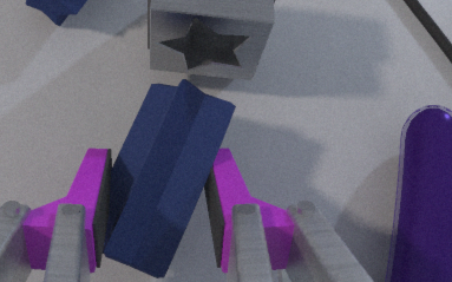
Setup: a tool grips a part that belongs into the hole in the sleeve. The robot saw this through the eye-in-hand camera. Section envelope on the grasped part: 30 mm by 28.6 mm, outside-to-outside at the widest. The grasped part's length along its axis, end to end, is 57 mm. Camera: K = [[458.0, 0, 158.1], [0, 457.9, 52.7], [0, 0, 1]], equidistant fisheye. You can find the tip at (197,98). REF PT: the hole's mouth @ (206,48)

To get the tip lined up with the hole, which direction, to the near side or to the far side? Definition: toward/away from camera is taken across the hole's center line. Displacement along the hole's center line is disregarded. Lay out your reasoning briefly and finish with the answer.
Tip at (197,98), hole at (206,48)
Gap along the axis ≈ 15.7 mm
Pushed straight in, it lands at (200,57)
Its miss has a component of 9.0 px to the far side
Scale that way ≈ 1.6 px/mm
Offset = 9.0 / 1.6 = 5.6 mm
Final answer: Near side

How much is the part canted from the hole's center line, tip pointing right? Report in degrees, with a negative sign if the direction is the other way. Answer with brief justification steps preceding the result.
Tip at (197,98)
50 mm back along its center line: (133,241)
If it were straight, that would be at (181,252)
The difference has a component of 50.3 px left
At about 3.42 px/mm, that's 50.3 / 3.42 = 14.7 mm
Its tail end leans asin(14.7 / 50) = 17° that way, so its tip points right
Final answer: 17

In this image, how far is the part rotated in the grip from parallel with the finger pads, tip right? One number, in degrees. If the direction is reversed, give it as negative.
24

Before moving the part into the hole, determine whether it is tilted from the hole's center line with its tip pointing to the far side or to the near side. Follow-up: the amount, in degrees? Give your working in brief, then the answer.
If it were straight, the part would be seen about 63° from end-on
It's seen about 71° from end-on
Its tail end leans 71 - 63 = 8° to the far side, so its tip points to the near side
Final answer: Near side, 8 degrees
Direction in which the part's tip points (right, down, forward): [0.40, -0.84, 0.37]
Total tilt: 19 degrees
